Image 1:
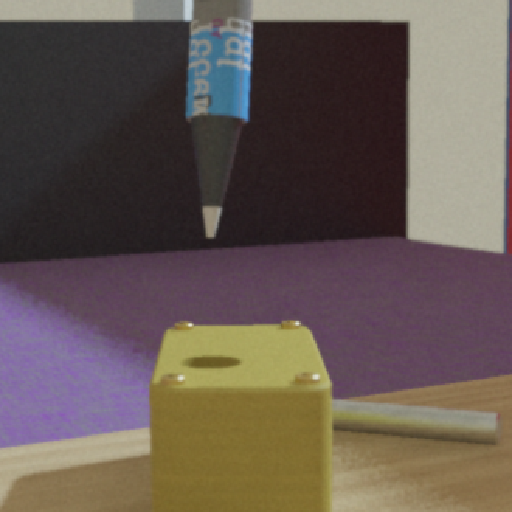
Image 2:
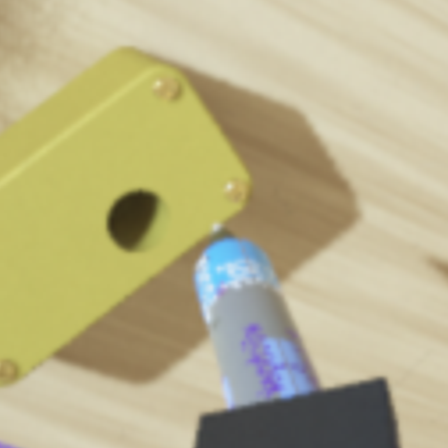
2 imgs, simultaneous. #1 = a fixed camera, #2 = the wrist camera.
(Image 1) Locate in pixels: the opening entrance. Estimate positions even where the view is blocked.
(210, 362)
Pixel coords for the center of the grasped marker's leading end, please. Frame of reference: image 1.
(210, 237)
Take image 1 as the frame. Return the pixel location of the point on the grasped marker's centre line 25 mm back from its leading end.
(216, 129)
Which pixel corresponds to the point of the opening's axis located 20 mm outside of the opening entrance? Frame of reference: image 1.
(209, 281)
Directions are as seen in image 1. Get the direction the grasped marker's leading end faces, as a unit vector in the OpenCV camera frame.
[-0.06, 1.00, -0.04]
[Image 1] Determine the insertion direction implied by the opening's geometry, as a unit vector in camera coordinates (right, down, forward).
[0.03, 0.99, 0.15]
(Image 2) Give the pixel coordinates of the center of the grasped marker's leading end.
(217, 226)
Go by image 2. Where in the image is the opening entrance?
(138, 221)
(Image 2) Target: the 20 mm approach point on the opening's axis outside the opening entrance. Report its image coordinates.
(161, 245)
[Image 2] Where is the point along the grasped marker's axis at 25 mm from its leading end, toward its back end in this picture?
(232, 270)
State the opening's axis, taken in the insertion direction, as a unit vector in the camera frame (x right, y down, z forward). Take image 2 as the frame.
[-0.39, -0.23, 0.89]
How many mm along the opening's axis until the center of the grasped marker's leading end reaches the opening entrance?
31.7 mm
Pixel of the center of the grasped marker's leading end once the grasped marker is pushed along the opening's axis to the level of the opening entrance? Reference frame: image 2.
(175, 190)
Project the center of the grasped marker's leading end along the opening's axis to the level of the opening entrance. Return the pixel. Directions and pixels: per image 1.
(212, 371)
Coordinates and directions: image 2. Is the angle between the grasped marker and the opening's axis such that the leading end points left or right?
right
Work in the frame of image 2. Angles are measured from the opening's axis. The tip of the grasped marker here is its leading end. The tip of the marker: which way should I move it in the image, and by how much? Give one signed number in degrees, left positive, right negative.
12°
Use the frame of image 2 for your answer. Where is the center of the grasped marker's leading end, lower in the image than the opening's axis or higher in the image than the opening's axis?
higher
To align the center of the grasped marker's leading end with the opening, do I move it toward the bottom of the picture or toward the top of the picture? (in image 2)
down
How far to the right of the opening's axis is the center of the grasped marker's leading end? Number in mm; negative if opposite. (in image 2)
9.0
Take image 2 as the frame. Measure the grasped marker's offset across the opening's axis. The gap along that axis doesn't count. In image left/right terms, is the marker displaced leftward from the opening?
No
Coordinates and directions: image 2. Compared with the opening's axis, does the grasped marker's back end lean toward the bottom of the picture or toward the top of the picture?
down
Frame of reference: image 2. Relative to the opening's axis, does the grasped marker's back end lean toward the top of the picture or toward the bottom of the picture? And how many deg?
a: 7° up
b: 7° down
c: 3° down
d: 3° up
c
